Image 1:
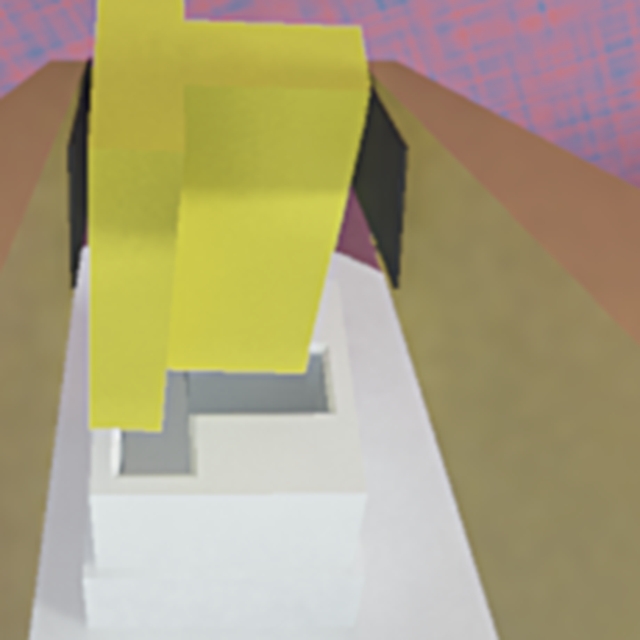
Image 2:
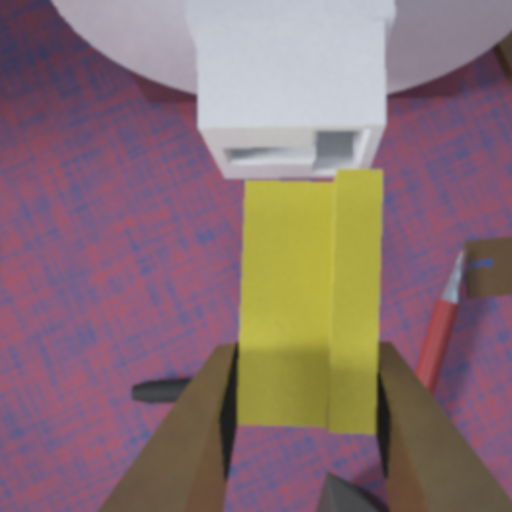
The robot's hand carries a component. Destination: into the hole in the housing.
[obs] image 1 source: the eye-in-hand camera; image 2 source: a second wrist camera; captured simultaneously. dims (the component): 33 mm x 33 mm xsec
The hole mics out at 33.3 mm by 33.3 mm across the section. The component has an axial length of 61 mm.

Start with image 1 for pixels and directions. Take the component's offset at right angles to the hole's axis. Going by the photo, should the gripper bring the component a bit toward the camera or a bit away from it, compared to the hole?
A bit toward the camera, 2 mm.

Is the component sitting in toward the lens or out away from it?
out

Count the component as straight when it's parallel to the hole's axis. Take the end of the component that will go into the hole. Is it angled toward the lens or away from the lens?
Away from the lens

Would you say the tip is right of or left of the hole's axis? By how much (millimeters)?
Left, 4 mm

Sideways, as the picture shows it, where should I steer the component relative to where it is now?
Further right

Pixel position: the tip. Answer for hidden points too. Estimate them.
(198,338)

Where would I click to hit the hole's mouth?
(223,379)

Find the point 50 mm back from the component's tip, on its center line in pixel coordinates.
(223,116)

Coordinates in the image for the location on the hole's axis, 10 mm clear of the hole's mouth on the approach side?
(225,341)

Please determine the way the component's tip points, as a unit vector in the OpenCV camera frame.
[-0.05, 0.69, 0.72]

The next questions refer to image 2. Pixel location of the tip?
(310,188)

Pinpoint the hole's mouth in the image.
(294,155)

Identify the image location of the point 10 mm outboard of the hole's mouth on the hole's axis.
(294,194)

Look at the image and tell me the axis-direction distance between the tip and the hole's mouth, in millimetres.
8 mm

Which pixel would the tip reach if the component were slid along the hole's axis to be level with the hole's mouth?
(310,157)

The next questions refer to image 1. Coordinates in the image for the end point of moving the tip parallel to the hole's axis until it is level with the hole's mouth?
(197,369)

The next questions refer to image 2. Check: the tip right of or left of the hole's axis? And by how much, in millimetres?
Right, 4 mm

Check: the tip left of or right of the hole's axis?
Right

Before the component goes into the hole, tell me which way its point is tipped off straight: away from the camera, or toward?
Away
